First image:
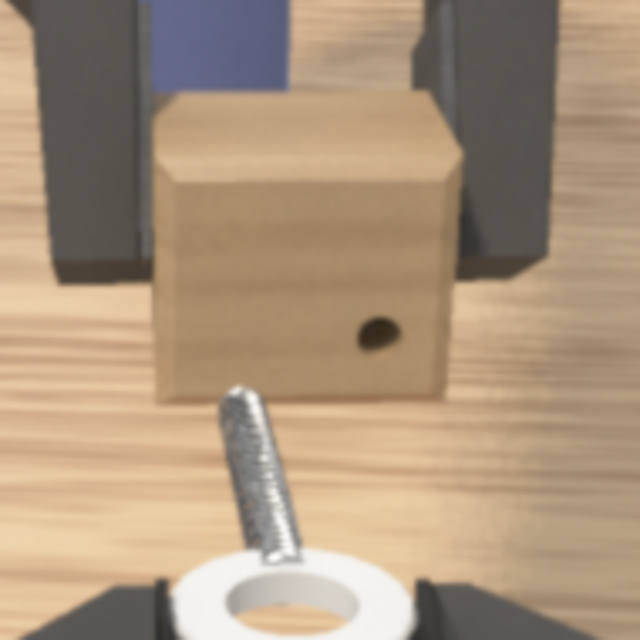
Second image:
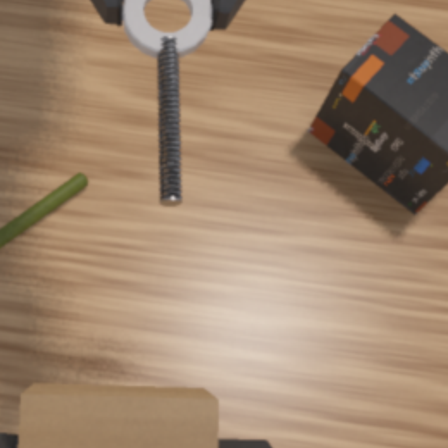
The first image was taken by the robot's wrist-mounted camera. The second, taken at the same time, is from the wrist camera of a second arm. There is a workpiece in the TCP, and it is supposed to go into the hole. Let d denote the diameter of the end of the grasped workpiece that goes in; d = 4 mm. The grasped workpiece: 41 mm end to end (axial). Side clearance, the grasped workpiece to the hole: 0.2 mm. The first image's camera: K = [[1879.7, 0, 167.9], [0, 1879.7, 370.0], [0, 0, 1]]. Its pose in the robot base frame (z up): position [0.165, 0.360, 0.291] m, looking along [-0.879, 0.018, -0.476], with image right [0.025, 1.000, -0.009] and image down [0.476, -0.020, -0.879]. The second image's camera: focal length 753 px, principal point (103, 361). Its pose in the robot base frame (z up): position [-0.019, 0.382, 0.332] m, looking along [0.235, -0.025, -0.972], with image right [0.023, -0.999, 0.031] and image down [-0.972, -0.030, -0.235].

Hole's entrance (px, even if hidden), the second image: (73, 396)
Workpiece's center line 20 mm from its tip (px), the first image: (268, 522)
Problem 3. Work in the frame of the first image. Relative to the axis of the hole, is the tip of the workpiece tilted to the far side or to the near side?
Far side
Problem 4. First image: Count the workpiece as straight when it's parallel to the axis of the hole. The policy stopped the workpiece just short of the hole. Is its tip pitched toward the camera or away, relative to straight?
Its tip is pitched away from the camera.
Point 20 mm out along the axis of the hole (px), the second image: (77, 281)
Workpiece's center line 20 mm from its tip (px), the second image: (168, 89)
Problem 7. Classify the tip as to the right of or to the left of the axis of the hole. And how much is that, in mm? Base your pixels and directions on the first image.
Left, 13.0 mm
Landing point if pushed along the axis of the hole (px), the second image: (168, 393)
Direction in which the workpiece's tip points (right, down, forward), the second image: [0.01, 0.99, -0.12]
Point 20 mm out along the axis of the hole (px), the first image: (408, 427)
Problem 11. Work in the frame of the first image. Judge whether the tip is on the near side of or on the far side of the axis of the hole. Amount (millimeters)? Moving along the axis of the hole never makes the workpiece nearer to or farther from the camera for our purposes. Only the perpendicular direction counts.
Near side, 10.9 mm
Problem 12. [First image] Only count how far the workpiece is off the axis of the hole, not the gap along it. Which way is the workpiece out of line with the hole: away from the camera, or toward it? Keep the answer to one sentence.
It is out of line toward the camera.
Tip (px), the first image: (241, 410)
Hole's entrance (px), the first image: (379, 337)
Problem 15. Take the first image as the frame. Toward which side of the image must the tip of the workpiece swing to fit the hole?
Right
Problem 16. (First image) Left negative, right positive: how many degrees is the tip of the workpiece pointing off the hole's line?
-2°
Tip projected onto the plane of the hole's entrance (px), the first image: (221, 267)
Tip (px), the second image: (170, 203)
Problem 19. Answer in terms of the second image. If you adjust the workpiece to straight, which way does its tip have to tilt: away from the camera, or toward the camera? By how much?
Toward the camera, 2 degrees
